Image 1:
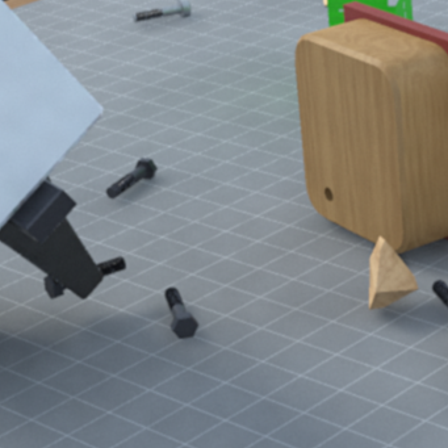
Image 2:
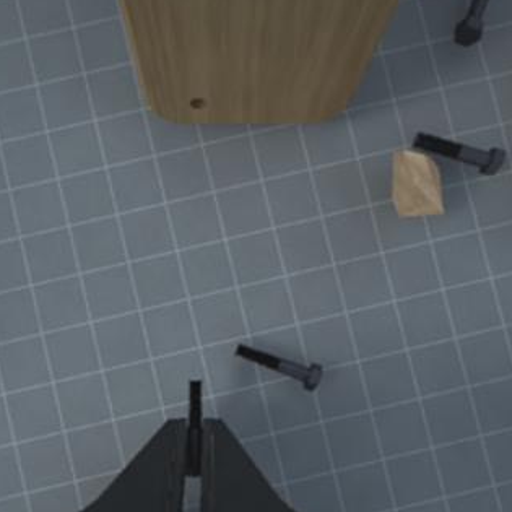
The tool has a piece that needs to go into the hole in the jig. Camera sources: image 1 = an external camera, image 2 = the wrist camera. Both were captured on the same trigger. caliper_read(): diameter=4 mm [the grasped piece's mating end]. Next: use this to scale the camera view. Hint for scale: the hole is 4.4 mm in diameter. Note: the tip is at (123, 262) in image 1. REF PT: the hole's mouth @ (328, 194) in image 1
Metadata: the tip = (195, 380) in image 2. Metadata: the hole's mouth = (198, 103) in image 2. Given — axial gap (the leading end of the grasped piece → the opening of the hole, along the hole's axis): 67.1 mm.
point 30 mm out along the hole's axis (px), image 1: (240, 224)
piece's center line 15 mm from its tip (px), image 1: (73, 279)
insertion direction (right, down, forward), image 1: [0.81, -0.27, 0.52]
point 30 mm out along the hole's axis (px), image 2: (198, 225)
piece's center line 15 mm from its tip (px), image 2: (195, 444)
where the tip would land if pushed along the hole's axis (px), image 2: (195, 104)
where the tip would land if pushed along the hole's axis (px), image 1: (327, 194)
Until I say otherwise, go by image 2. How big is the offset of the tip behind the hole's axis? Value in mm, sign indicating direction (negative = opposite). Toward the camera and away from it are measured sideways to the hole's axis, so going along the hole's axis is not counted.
0
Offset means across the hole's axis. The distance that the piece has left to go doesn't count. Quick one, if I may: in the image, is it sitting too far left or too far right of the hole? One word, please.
left
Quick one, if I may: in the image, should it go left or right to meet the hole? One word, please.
right
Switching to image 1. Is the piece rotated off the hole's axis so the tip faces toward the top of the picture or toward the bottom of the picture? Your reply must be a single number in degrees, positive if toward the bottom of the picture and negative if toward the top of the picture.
0
